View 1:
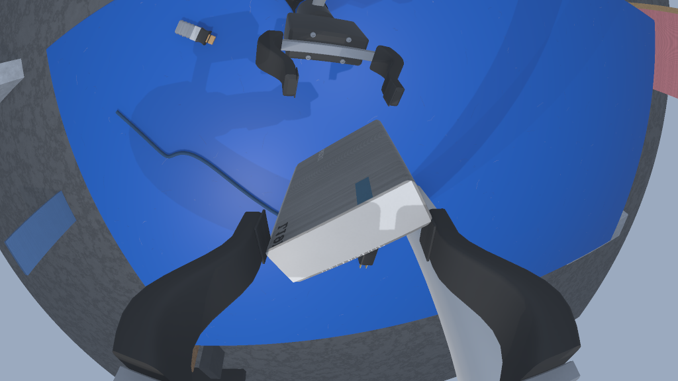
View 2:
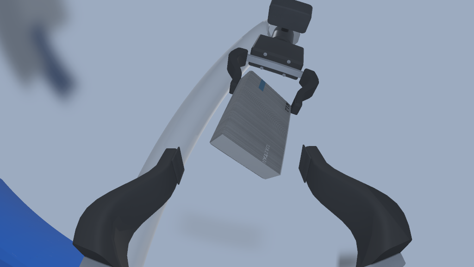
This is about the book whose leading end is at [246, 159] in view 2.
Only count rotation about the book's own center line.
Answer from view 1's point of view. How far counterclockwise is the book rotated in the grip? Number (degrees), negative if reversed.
30
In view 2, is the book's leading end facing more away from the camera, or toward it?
toward
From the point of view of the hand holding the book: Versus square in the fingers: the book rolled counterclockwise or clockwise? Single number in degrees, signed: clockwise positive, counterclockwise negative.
-30
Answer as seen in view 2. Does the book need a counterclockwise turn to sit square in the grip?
yes
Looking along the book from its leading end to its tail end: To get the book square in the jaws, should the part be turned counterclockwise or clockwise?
counterclockwise
